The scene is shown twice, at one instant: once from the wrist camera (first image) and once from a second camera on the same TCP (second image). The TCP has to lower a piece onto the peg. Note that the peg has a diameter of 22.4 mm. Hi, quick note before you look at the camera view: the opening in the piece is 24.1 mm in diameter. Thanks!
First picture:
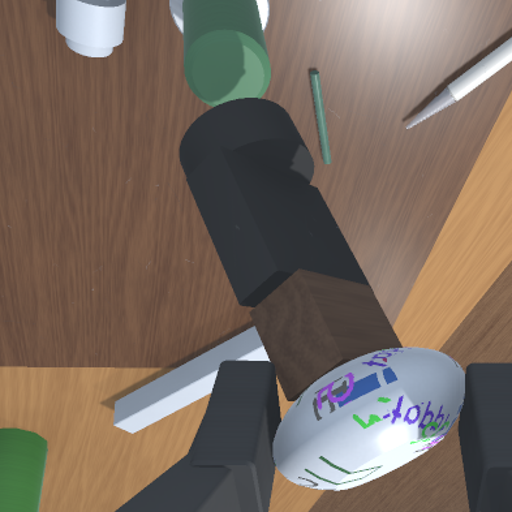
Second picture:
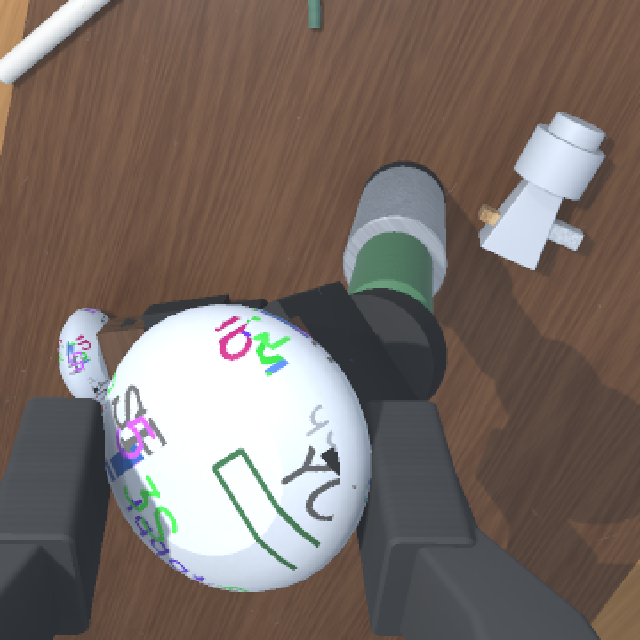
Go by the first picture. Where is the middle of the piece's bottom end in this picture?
[237, 144]

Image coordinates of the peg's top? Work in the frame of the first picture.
[228, 75]

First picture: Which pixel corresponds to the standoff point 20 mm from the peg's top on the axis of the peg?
[233, 117]

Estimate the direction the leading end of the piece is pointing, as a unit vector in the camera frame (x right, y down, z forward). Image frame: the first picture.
[-0.44, -0.81, 0.39]

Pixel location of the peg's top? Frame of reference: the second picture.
[386, 324]

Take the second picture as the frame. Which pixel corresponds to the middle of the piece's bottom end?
[381, 352]

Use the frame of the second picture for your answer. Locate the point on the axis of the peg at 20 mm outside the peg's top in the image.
[381, 361]

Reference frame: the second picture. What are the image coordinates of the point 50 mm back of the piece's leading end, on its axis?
[295, 406]

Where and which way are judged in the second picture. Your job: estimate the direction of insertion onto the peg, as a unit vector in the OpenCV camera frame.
[0.22, -0.40, 0.89]

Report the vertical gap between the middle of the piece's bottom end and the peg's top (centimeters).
2.47 cm

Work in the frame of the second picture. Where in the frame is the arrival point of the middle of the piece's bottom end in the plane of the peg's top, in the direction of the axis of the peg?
[387, 308]

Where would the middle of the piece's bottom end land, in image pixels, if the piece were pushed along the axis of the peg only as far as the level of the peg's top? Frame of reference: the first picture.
[231, 91]

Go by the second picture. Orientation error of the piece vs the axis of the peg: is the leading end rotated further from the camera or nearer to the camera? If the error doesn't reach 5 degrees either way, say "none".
further

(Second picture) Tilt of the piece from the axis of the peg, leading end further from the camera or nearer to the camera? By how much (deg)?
further, 14 degrees

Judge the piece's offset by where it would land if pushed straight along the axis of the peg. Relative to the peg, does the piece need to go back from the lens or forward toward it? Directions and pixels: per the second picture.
Back from the lens, 4.5 mm.

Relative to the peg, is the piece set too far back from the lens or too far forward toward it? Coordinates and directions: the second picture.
Too far forward toward the lens, 4.5 mm.

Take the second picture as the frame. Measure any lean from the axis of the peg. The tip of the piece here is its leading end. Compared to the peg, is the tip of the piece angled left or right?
Right.

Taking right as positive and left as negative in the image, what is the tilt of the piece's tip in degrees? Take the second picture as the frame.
14°
